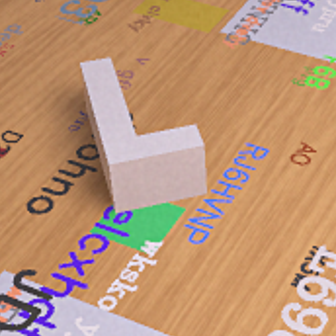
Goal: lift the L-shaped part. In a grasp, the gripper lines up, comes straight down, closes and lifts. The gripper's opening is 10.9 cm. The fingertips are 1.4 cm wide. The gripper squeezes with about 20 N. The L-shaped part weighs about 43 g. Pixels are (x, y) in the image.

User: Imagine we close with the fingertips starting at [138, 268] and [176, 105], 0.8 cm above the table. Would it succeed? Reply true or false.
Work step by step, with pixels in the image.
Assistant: Way in: clear.
The fingers overlap it by 2.2 cm from their tips.
Width at the pads: 2.1 cm
Once gripped, the pads press on it head-on.
Weight: about 43 g
Center of mass: [127, 140], 2.6 cm horizontally from the middle of where it's gripped
The pads can hold that.
Answer: true
